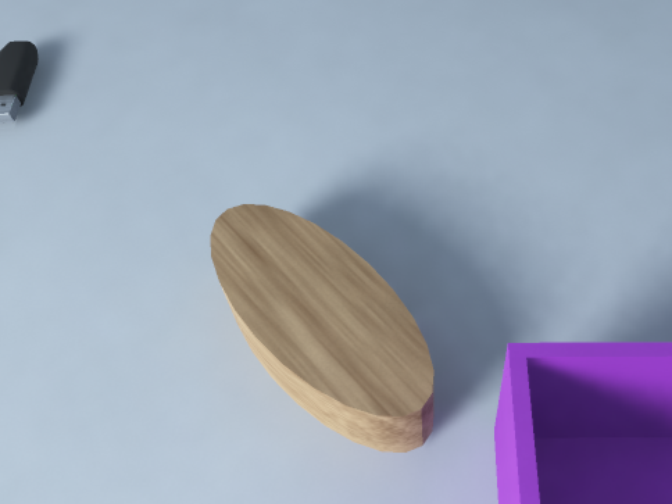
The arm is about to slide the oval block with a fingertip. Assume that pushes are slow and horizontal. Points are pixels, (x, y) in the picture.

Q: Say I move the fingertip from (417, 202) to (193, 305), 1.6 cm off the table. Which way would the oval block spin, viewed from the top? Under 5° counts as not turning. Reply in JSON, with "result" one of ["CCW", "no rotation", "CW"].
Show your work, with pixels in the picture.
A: In the picture, it goes mostly left.
The center of mass is at (320, 321). Projected to the push's height, it's at (318, 313).
The push's line passes above the center of mass.
Pushing left, above the center of mass, turns it counterclockwise.
Answer: {"result": "CCW"}
